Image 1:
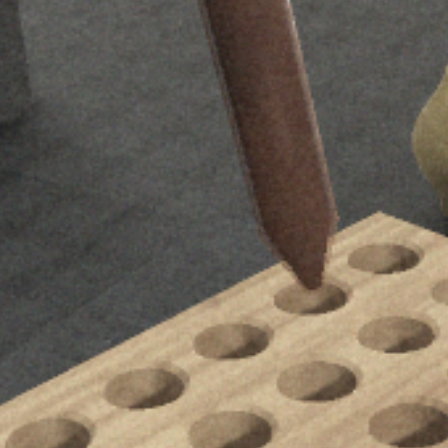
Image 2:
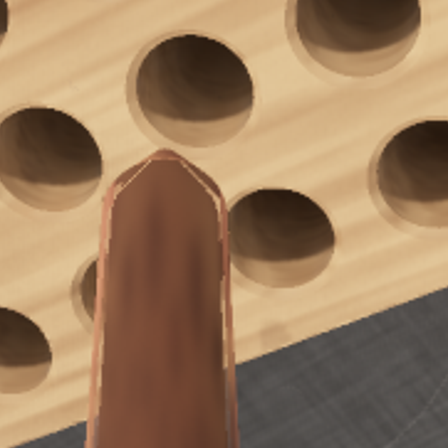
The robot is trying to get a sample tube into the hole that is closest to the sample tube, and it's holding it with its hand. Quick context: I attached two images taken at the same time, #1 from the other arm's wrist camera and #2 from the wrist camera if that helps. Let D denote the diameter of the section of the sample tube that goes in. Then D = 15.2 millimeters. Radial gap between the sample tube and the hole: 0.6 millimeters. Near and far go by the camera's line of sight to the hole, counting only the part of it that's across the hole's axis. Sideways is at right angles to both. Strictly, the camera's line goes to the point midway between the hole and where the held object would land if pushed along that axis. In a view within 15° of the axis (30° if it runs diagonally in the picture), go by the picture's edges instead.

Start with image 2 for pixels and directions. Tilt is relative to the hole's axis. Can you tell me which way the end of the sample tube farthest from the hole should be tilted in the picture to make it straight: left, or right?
Left
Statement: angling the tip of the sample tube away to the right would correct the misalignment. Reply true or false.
true
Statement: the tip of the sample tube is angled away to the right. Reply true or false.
false
